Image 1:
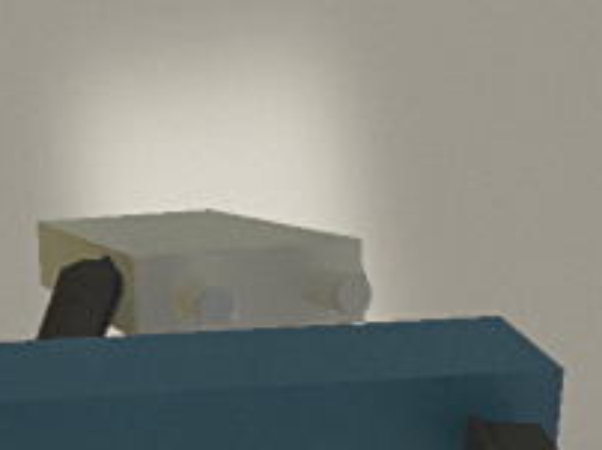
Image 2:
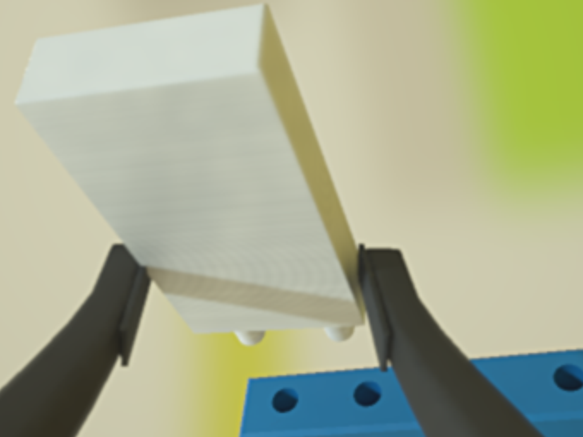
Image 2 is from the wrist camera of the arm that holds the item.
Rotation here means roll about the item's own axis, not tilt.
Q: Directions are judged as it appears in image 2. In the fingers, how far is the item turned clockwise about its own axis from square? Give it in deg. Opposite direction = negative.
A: 4
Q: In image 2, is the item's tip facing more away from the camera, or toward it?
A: away
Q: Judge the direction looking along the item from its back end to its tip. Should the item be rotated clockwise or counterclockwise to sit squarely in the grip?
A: counterclockwise
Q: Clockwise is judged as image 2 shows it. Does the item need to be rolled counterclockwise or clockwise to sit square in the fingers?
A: counterclockwise
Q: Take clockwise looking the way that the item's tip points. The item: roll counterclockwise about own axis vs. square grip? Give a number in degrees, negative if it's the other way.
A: -4
